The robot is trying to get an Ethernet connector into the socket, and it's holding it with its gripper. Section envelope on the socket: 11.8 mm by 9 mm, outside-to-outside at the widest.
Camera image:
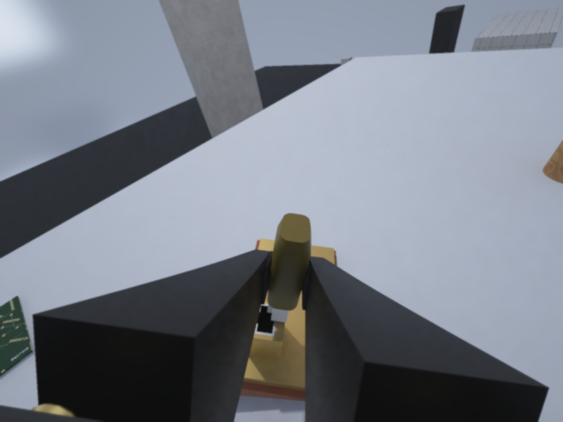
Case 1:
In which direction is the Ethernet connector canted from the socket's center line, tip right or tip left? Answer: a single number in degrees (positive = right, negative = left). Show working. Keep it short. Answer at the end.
Tip at [279, 309]
50 mm back along its center line: [295, 227]
If it were straight, that would be at [291, 235]
The difference has a component of 3.4 px right
At about 3.12 px/mm, that's 3.4 / 3.12 = 1.1 mm
Its rear end leans asin(1.1 / 50) = 1° that way, so its tip points left
=> -1

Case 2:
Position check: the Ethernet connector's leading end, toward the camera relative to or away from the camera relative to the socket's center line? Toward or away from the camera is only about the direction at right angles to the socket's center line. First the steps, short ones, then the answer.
Tip at [279, 309], socket at [266, 318]
Gap along the axis ≈ 1.6 mm
Pushed straight in, it lands at [279, 310]
Its miss has a component of 9.7 px away from the camera
Scale that way ≈ 2.2 px/mm
Offset = 9.7 / 2.2 = 4.4 mm
=> Away

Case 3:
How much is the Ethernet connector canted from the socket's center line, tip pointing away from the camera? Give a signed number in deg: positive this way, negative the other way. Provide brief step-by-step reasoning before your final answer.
If it were straight, the Ethernet connector would be seen about 26° from end-on
It's seen about 30° from end-on
Its rear end leans 30 - 26 = 4° away from the camera, so its tip points toward the camera
=> -4

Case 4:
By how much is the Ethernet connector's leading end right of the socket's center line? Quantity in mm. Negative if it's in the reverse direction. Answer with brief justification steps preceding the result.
Tip at [279, 309], socket at [266, 318]
Gap along the axis ≈ 1.6 mm
Pushed straight in, it lands at [279, 310]
Its miss has a component of 12.1 px right
Scale that way ≈ 2.22 px/mm
Offset = 12.1 / 2.22 = 5.5 mm
=> +5.5

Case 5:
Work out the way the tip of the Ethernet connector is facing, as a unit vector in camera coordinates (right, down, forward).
[-0.11, 0.78, 0.62]

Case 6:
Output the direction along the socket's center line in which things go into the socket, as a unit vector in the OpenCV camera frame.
[-0.08, 0.74, 0.67]

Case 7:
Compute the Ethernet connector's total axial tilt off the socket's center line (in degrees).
4
